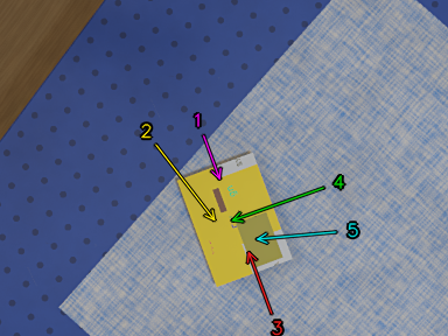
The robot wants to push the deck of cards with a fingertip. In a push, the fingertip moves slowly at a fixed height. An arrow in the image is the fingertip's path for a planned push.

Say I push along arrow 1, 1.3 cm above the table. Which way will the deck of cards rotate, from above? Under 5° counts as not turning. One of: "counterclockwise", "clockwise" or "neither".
neither
